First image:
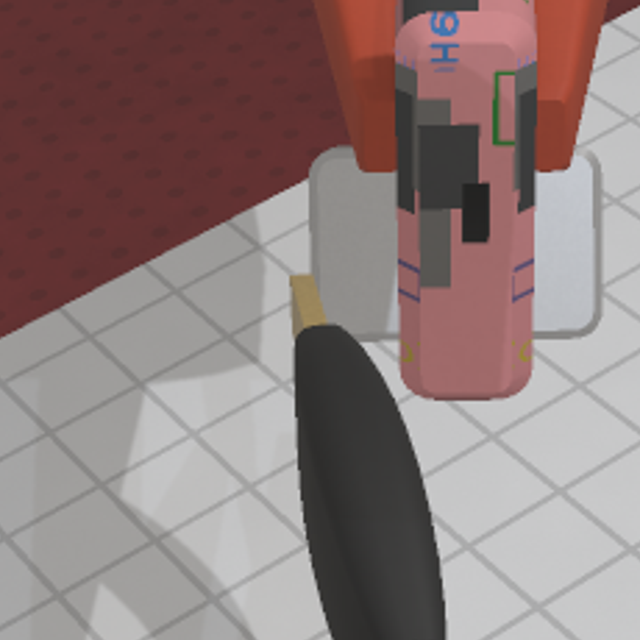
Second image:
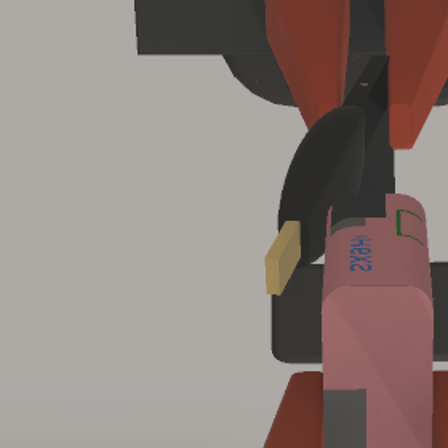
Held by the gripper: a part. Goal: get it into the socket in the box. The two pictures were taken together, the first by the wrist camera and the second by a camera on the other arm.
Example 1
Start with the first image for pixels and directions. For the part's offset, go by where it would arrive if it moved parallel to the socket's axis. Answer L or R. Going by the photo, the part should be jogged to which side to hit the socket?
R
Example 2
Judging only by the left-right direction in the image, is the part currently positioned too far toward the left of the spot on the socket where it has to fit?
Yes
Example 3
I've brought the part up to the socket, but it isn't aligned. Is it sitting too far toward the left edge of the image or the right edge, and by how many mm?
The left edge, 14.1 mm
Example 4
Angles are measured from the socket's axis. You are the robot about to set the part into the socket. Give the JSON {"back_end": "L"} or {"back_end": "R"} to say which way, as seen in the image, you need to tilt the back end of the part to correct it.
{"back_end": "L"}
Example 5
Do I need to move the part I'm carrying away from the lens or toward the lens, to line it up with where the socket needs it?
I need to move it toward the lens.
